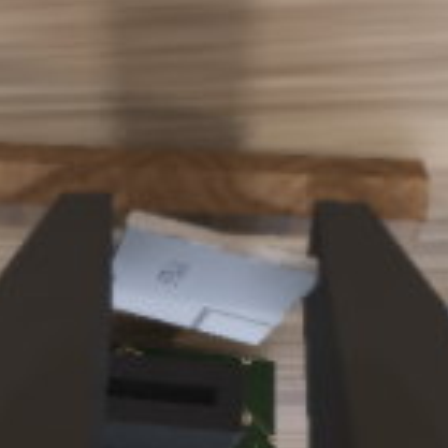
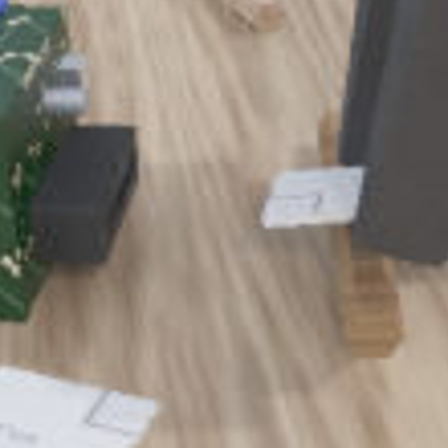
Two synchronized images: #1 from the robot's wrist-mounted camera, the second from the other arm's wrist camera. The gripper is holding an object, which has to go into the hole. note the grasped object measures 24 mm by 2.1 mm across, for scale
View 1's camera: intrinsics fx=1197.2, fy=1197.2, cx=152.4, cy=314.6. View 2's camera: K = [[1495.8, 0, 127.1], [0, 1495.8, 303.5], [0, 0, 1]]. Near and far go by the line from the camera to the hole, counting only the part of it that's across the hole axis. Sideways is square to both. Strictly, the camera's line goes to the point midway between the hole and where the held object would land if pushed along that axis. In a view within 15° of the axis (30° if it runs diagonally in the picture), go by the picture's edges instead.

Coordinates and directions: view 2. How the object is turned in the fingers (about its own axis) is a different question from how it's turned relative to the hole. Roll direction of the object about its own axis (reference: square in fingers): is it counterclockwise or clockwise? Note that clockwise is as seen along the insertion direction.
clockwise

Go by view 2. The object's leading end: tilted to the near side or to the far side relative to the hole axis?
far side

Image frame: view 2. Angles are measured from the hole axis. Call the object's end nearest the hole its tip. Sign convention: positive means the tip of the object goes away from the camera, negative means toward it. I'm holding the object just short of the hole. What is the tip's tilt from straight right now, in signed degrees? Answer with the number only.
4

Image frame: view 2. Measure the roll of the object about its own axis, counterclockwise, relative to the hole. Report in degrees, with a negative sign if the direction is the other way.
-9

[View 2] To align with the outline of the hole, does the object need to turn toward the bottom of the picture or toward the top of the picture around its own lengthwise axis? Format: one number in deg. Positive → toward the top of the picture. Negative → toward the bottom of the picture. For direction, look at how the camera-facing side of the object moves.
-9
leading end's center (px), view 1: (178, 317)
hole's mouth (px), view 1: (143, 389)
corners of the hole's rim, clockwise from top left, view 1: (67, 372), (218, 387), (217, 406), (66, 392)
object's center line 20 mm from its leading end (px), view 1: (206, 274)
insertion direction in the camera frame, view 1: [-0.18, 0.41, 0.89]
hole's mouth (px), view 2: (121, 193)
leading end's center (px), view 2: (270, 199)
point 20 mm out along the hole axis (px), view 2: (222, 197)
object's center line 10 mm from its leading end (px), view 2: (322, 194)
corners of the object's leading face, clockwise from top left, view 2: (278, 172), (279, 182), (263, 227), (261, 217)
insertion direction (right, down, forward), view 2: [-0.98, -0.06, 0.20]
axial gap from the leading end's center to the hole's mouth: 29.5 mm
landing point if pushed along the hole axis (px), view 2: (121, 192)
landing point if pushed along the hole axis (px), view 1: (142, 390)
